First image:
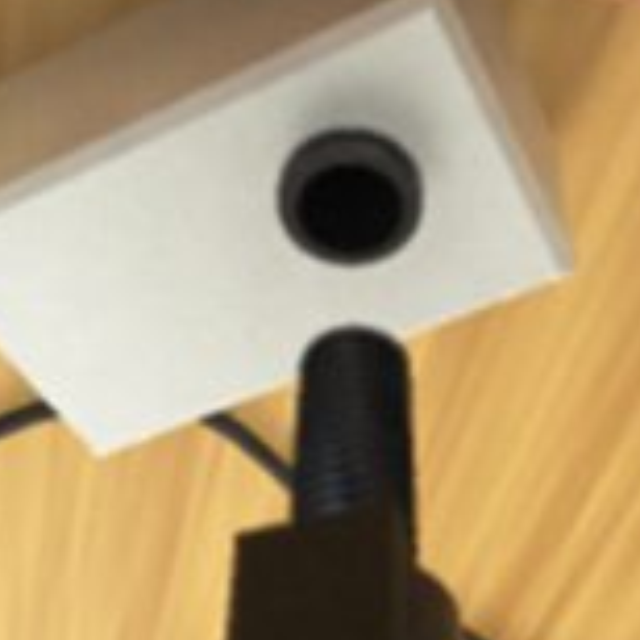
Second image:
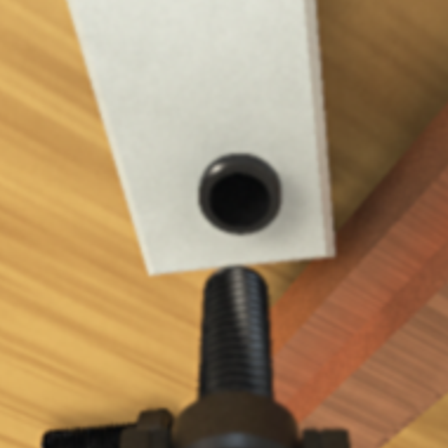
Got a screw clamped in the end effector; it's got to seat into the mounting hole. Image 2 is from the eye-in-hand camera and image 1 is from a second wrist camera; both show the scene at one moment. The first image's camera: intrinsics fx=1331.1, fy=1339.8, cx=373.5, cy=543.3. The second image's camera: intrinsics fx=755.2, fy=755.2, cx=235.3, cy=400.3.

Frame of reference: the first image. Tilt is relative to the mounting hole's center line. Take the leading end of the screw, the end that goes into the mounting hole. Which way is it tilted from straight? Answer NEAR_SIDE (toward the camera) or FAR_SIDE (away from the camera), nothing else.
FAR_SIDE
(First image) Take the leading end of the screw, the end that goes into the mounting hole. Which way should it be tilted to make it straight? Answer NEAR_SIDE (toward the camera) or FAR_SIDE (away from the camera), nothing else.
NEAR_SIDE
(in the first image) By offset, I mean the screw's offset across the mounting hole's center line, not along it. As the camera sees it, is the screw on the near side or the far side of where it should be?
the near side
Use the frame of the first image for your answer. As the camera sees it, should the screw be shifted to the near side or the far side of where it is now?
the far side
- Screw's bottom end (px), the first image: (355, 368)
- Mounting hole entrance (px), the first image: (350, 209)
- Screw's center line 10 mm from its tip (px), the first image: (353, 449)
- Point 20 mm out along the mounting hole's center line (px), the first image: (349, 349)
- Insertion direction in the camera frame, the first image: [-0.01, -0.76, 0.65]
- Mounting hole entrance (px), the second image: (239, 200)
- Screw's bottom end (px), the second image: (235, 290)
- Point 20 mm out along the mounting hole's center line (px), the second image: (233, 273)
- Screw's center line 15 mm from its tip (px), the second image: (235, 361)
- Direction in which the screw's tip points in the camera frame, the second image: [0.00, -0.73, 0.68]
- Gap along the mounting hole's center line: 23 mm
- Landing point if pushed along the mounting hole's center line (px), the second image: (242, 204)
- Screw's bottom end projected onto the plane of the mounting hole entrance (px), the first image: (354, 204)
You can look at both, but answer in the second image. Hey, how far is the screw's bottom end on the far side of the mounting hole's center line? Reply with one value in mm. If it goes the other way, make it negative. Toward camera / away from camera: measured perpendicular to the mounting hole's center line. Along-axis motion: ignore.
1
